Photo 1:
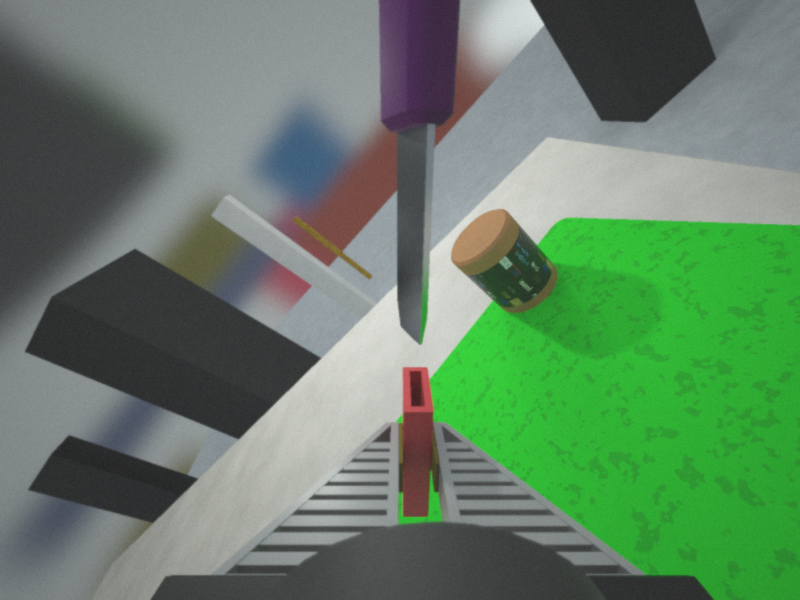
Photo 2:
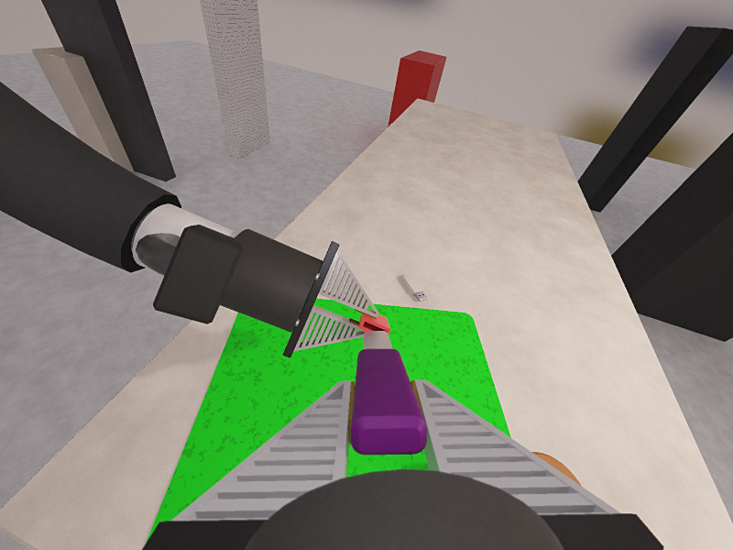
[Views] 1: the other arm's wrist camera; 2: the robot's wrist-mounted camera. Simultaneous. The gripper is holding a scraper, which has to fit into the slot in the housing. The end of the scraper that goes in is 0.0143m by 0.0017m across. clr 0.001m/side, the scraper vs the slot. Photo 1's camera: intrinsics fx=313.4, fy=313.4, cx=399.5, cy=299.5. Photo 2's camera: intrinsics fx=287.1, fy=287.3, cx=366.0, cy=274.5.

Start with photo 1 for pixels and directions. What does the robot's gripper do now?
Roll the scraper 25 degrees clockwise, as seen from its rear end. Move the scraper 2.0 mm to the right and 1.0 mm away from the viewer. Then slide it straight in.
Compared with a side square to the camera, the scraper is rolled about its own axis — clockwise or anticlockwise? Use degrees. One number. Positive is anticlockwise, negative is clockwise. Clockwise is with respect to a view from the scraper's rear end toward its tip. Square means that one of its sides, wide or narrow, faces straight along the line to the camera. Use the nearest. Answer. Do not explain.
27
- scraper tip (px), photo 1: [410, 335]
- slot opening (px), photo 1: [416, 387]
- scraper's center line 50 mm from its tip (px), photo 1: [414, 124]
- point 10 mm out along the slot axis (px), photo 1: [417, 358]
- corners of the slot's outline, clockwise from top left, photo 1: [409, 370], [421, 370], [425, 406], [411, 406]
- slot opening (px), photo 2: [374, 328]
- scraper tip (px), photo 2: [375, 331]
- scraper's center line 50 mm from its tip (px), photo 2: [378, 359]
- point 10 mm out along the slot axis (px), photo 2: [375, 332]
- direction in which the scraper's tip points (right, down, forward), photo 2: [0.00, -0.05, 1.00]
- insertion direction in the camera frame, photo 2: [0.00, -0.04, 1.00]
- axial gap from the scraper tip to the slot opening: 17.8 mm
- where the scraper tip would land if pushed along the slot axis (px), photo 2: [374, 325]
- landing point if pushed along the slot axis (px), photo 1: [409, 389]
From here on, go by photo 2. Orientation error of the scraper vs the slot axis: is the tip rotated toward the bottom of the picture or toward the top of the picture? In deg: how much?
0 degrees
